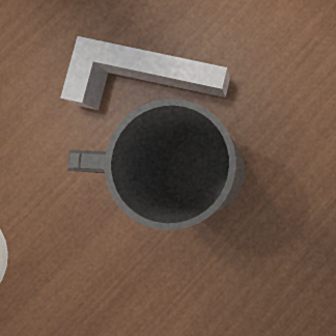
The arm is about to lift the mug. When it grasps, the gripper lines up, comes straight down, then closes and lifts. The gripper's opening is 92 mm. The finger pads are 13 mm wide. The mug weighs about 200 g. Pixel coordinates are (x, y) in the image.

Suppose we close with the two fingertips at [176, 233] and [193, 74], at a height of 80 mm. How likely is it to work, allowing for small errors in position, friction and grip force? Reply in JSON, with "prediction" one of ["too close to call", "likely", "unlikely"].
{"prediction": "likely"}
